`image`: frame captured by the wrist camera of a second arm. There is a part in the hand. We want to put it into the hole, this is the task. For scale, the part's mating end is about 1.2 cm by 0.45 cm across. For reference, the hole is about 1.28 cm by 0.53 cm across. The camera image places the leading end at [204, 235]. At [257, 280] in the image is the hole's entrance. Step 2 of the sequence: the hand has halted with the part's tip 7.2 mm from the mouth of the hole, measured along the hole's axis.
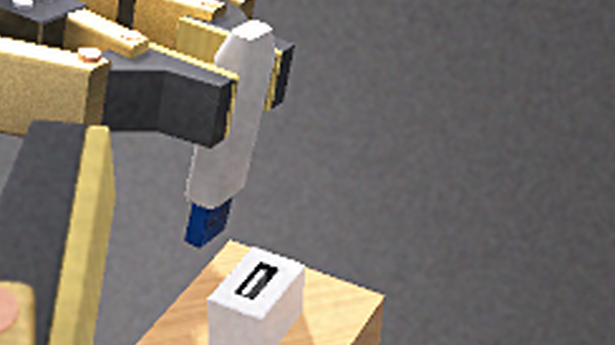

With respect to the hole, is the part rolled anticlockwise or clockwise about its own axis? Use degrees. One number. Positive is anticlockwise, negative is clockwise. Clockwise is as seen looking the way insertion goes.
0

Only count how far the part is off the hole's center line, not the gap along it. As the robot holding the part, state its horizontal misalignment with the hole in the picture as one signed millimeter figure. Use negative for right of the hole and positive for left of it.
+12.1 mm

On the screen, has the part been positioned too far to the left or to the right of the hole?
It has been positioned too far to the left.

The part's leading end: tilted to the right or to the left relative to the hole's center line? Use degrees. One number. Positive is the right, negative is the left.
-12

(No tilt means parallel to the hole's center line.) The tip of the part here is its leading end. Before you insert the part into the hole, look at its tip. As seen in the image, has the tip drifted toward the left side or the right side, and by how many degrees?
The left side, 12 degrees

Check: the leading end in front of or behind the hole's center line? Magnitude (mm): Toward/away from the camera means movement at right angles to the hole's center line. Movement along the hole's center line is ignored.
7.7 mm behind

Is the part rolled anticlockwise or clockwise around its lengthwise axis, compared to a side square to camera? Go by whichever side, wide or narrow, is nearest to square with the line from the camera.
Clockwise

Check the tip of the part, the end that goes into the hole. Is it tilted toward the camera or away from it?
Toward the camera

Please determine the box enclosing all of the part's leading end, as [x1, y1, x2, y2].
[183, 222, 225, 249]

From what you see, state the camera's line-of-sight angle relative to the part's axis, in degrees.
58

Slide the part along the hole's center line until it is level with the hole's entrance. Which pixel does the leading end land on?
[205, 259]

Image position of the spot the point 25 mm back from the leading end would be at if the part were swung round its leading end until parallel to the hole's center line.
[203, 147]

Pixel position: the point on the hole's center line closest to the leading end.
[257, 256]

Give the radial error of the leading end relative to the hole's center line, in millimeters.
14.3
